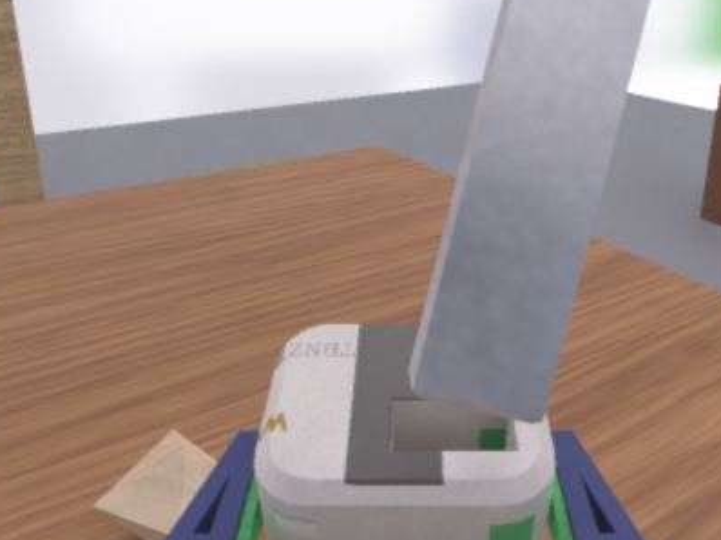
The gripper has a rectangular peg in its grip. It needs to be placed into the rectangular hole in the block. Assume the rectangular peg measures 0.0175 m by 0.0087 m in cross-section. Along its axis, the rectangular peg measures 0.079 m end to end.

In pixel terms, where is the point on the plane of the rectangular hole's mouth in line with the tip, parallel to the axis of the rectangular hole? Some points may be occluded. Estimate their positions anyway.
(468, 450)
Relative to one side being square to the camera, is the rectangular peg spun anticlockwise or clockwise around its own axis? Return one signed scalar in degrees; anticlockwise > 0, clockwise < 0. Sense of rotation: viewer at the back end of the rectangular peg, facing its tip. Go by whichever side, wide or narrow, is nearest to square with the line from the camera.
13
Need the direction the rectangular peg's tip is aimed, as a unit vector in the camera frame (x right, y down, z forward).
[-0.25, 0.97, 0.01]
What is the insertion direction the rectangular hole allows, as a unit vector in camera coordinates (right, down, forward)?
[0.00, 0.87, 0.49]
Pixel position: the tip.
(471, 401)
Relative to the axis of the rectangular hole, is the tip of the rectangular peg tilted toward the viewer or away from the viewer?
toward
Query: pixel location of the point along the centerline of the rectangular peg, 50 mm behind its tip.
(563, 40)
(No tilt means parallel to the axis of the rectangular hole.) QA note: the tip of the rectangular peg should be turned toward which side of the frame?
Right
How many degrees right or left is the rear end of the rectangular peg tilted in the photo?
11° right.
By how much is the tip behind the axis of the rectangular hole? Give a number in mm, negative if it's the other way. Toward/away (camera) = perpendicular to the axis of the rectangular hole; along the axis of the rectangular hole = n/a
-5
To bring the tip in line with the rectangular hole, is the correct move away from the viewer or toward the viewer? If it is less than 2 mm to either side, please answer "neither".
away
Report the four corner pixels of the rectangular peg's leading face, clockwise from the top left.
(414, 381), (520, 405), (532, 424), (417, 397)
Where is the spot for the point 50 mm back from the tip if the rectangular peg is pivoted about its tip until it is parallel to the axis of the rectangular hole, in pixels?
(492, 41)
